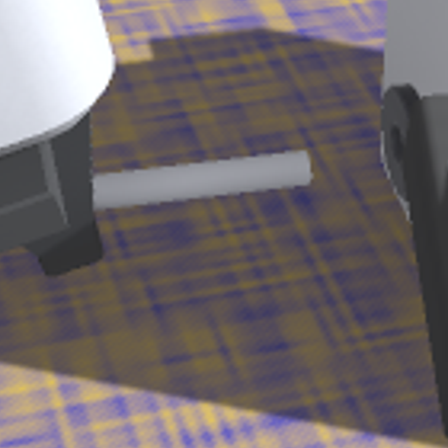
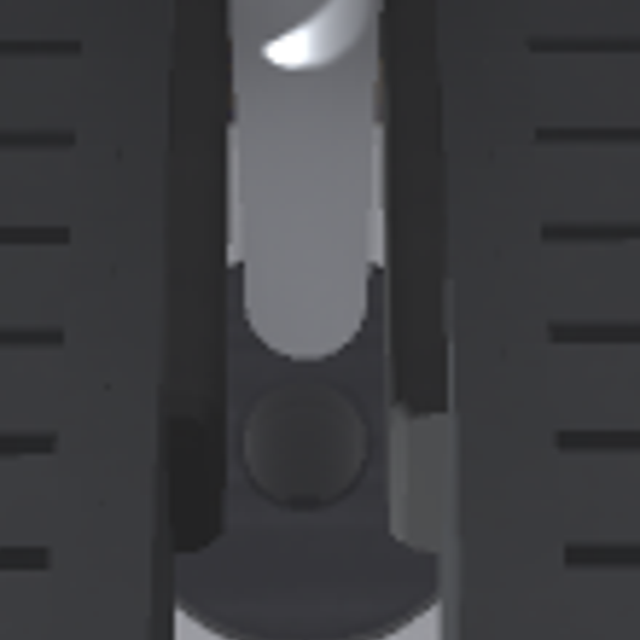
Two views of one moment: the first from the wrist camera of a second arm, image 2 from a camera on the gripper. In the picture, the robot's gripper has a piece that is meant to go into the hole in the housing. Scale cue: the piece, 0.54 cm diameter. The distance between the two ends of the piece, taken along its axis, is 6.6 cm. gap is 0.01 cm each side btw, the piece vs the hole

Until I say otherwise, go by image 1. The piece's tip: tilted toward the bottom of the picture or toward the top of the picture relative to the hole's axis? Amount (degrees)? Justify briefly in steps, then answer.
Tip at (307, 167)
30 mm back along its center line: (120, 189)
If it were straight, that would be at (120, 189)
The difference has a component of 0.0 px toward the top of the picture
At about 6.46 px/mm, that's 0.0 / 6.46 = 0.0 mm
Its rear end leans asin(0.0 / 30) = 0° that way
Final answer: 0 degrees
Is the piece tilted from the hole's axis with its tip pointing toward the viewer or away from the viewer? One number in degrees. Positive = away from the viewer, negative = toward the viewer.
0
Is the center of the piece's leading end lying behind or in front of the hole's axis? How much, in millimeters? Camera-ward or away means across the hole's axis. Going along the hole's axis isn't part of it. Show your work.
Image 1: tip at (307, 167), hole at (396, 143)
Image 2: tip at (306, 297), hole at (304, 440)
Let g be the gap along the axis, d the offset away from image 1's camera, and s the offset downward in image 1
s ≈ 2.1 mm
In image 1 it looks 14.5 mm out along the axis: 0.97 g + 0.26 d = 14.5
In image 2 it looks 0.1 mm across the axis (right is positive): 0.79 d - 0.61 s = 0.1
Solving: g = 14.5 mm, d = 1.7 mm
Final answer: Behind, 1.7 mm
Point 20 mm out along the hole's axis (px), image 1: (274, 157)
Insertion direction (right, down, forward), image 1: [0.99, -0.10, 0.12]
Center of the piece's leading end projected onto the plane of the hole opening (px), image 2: (306, 381)
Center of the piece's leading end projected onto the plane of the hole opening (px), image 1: (396, 157)
